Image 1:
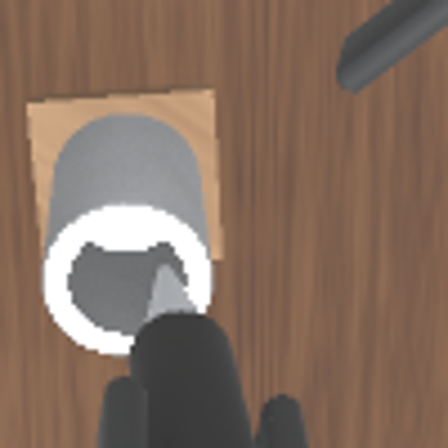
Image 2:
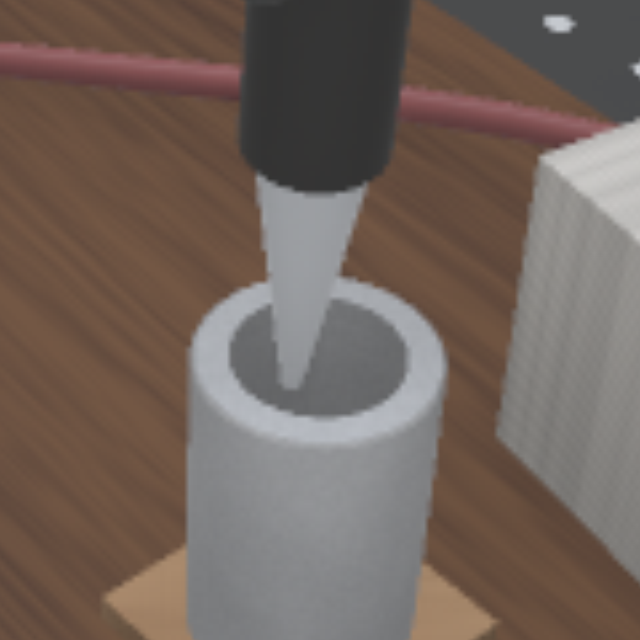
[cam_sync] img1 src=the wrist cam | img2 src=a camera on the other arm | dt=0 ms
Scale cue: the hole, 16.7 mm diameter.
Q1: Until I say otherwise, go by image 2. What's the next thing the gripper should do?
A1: Tilt the gripped part's rear end 5° away from the viewer, pivoting on its leading end. Move the gripped part 0.51 cm away from the viewer. Then push it straight in.
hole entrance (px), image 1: (127, 282)
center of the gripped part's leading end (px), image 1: (164, 271)
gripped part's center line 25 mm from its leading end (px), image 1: (178, 345)
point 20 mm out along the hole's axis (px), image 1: (128, 353)
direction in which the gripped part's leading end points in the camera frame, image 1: [0.04, -0.33, 0.94]
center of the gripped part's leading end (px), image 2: (291, 381)
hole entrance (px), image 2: (318, 355)
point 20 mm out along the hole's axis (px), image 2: (331, 182)
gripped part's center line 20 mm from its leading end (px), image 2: (307, 219)
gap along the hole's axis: 0.13 cm
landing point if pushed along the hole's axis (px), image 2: (291, 391)
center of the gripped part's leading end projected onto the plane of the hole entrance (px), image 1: (164, 267)
